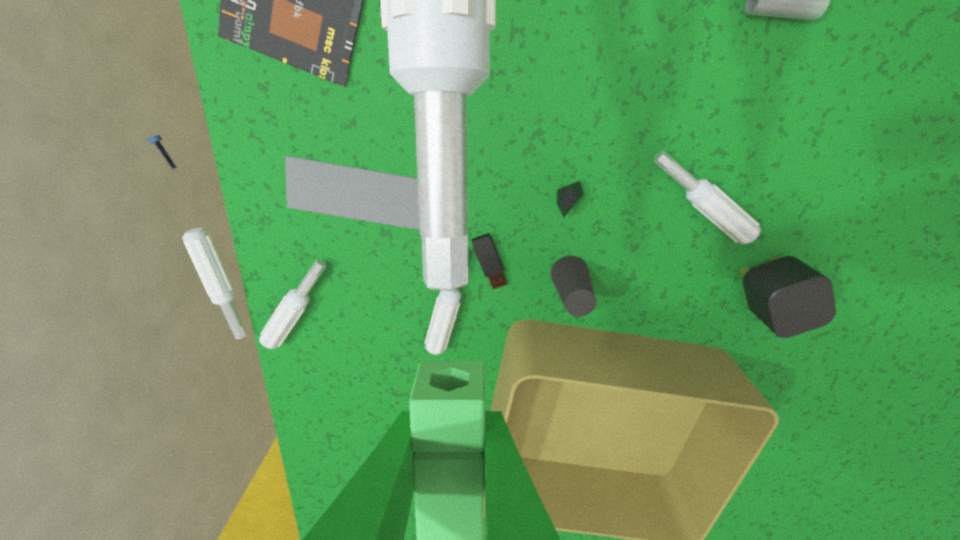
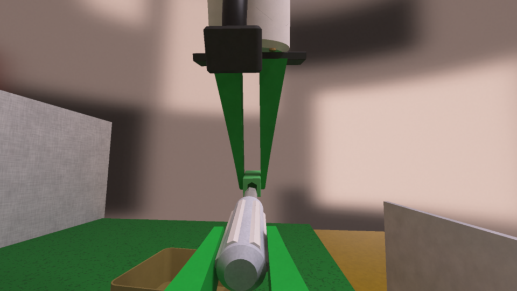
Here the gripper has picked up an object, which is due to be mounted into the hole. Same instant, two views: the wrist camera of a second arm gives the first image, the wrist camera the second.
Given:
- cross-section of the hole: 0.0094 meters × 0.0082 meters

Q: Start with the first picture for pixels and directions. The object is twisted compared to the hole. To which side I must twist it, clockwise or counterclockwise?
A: Clockwise
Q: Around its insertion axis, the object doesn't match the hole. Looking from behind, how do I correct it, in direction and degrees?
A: Clockwise by 17°
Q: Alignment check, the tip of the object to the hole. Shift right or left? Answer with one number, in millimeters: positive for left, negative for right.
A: -0.4
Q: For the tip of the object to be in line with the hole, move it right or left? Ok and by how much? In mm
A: 0.4 mm right
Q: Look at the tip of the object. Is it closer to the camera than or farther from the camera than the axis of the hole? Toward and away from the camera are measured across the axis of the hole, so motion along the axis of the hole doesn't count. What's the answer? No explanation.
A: closer
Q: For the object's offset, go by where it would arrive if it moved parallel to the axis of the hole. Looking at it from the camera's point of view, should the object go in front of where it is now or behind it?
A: behind
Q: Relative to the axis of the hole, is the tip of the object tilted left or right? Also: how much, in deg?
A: 0 degrees
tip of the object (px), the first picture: (445, 284)
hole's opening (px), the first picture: (449, 379)
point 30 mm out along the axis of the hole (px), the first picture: (446, 240)
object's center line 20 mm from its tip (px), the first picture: (442, 178)
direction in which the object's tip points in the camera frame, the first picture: [0.00, 0.96, 0.29]
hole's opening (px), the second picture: (251, 187)
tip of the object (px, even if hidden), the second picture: (251, 192)
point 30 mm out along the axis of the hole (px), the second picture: (250, 198)
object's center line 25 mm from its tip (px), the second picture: (249, 203)
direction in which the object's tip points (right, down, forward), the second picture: [0.00, -0.07, 1.00]
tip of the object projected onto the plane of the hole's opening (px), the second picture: (252, 185)
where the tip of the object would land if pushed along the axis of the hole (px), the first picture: (447, 383)
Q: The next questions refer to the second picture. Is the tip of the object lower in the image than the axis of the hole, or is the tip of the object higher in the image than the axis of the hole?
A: higher
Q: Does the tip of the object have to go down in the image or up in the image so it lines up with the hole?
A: down
